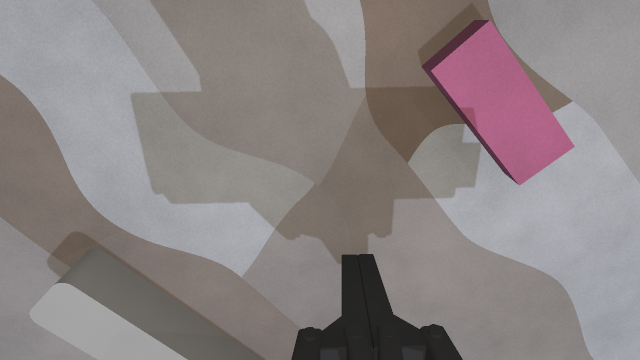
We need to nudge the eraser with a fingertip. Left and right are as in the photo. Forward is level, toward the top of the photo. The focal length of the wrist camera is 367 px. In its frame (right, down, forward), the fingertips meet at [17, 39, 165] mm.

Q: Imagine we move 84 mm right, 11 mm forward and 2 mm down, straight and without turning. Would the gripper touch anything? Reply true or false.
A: false
